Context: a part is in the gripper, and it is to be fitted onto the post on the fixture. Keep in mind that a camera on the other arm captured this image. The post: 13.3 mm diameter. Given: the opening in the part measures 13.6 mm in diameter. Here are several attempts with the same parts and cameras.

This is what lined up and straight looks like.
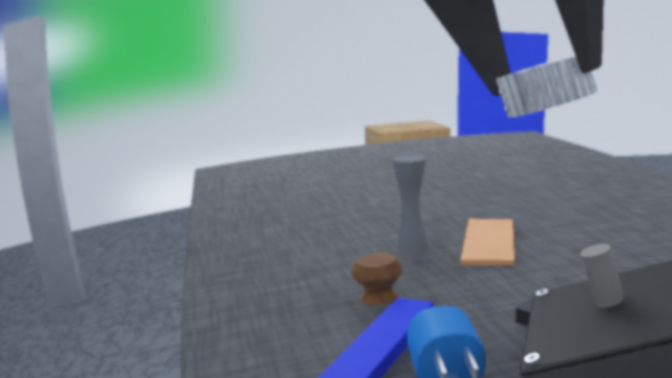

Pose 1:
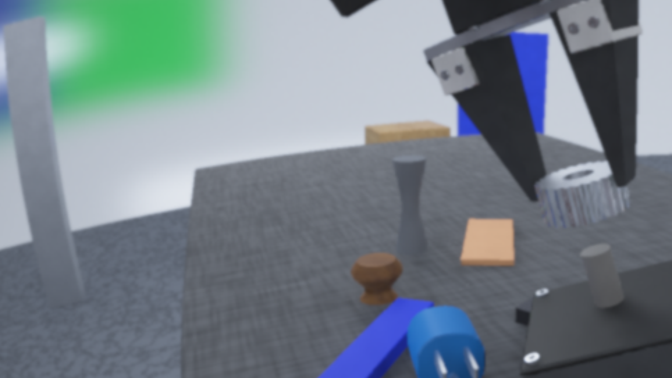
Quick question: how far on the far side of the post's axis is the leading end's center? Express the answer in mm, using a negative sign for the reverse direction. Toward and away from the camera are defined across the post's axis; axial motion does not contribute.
1.9

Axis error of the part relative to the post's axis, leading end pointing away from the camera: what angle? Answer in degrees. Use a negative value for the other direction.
1
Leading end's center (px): [587, 211]

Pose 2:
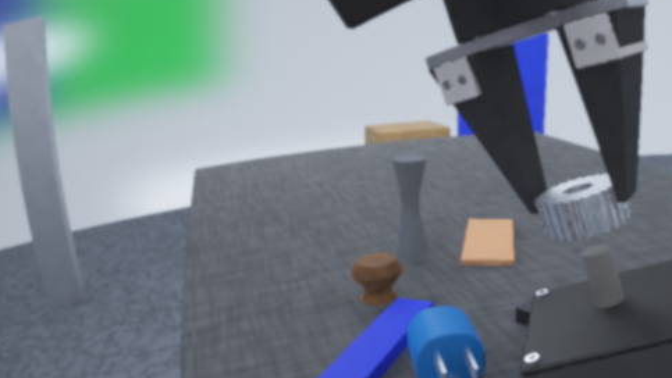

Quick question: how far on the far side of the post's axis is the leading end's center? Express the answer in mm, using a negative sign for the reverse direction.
0.0

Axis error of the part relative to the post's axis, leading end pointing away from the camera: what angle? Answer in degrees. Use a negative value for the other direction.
0
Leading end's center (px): [588, 224]

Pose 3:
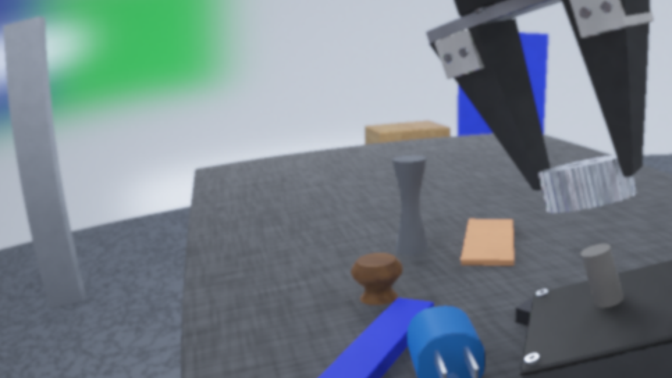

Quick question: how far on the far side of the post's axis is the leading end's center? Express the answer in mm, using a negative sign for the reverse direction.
-4.8

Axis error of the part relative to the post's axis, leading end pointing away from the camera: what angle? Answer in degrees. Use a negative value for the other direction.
-7
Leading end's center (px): [591, 201]

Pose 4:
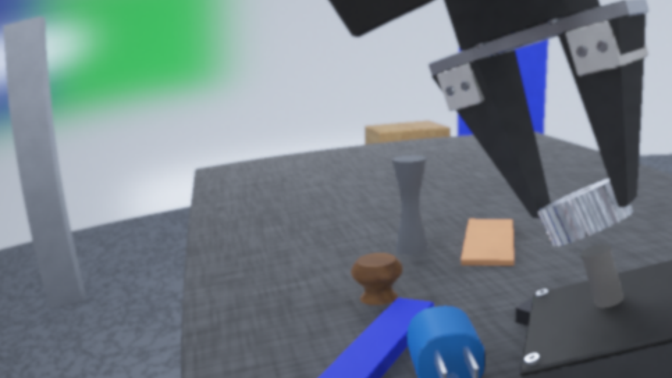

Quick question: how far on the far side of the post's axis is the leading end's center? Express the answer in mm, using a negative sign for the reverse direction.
1.0

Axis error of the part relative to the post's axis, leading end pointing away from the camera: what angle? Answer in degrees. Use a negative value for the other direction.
-10
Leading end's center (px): [593, 228]

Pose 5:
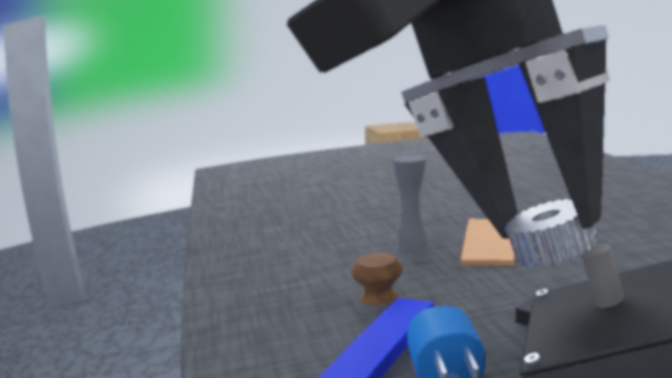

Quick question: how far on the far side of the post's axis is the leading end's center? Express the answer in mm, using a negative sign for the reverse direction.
9.7

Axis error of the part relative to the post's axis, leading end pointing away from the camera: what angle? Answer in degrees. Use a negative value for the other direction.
2
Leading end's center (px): [556, 248]

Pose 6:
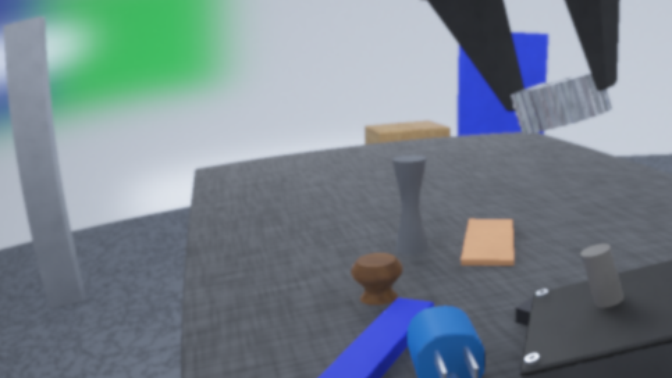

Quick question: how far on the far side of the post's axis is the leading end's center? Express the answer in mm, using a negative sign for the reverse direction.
-2.0

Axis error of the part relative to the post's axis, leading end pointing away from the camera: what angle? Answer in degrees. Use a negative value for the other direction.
0
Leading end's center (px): [567, 120]

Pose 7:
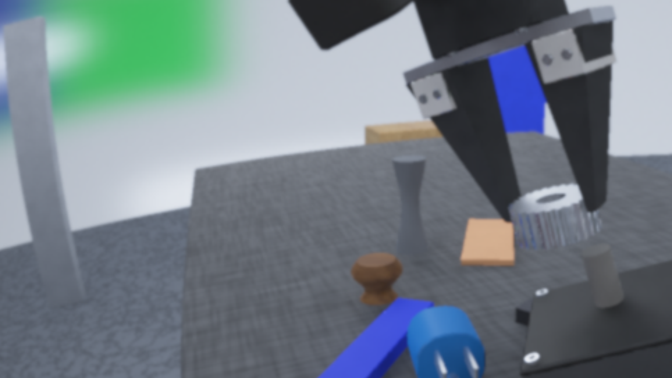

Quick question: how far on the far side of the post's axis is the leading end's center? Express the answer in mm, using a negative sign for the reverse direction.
7.5

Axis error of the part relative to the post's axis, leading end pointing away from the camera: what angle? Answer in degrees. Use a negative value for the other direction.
2
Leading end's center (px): [558, 233]
